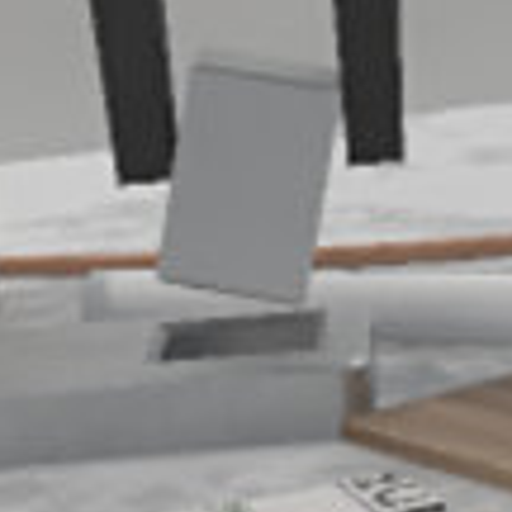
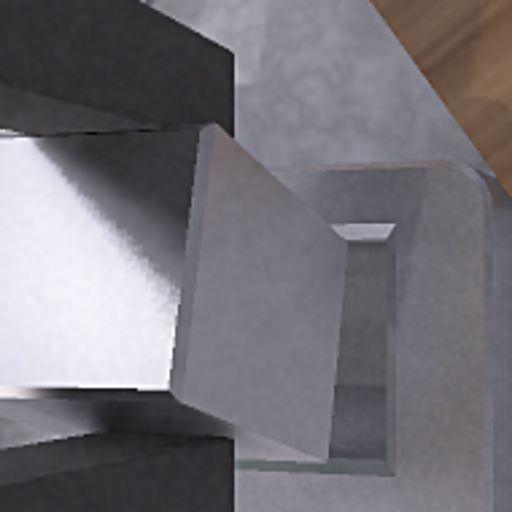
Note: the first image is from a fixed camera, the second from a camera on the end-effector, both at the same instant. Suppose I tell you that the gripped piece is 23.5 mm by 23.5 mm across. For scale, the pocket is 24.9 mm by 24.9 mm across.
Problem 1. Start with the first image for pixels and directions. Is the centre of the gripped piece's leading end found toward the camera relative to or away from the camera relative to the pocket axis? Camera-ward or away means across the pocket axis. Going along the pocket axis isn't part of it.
away

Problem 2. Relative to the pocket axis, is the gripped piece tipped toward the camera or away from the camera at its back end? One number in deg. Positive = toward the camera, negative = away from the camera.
1

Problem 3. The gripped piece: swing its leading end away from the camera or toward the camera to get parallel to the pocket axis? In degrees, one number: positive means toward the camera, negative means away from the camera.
1

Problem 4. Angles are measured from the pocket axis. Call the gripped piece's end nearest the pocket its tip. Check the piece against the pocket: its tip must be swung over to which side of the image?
Right

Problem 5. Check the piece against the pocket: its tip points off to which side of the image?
Left

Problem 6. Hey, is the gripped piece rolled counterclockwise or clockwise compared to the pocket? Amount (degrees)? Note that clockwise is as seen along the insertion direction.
0°
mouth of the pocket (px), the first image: (238, 335)
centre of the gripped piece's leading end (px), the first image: (233, 279)
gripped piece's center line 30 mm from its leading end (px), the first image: (265, 94)
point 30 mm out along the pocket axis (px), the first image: (220, 149)
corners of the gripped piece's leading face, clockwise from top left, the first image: (171, 254), (303, 277), (299, 306), (160, 282)
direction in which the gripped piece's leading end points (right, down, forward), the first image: [-0.17, 0.98, 0.14]
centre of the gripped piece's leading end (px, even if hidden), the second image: (238, 350)
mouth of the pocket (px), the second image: (278, 348)
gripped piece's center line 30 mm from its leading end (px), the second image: (95, 272)
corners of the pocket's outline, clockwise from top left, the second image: (181, 241), (382, 237), (382, 462), (181, 453)
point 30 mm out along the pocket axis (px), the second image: (148, 359)
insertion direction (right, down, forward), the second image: [0.32, 0.00, 0.95]
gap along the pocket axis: 8.8 mm
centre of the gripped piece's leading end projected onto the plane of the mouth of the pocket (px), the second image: (271, 348)
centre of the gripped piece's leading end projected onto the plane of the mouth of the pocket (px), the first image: (239, 334)
